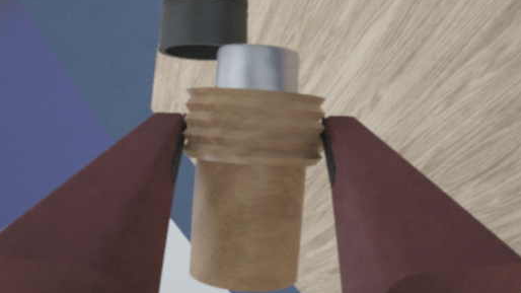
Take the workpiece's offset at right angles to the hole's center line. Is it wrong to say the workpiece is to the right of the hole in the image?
No
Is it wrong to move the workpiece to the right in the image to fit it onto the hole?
Yes
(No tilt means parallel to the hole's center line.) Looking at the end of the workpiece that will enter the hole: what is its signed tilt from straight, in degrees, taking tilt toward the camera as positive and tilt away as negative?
2°
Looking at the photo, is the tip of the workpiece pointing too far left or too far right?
It's pointing too far right.
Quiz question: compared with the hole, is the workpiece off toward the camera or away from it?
Toward it
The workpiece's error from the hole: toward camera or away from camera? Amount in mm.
Toward camera, 13 mm.
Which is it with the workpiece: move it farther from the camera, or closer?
Move it farther from the camera, 13 mm.
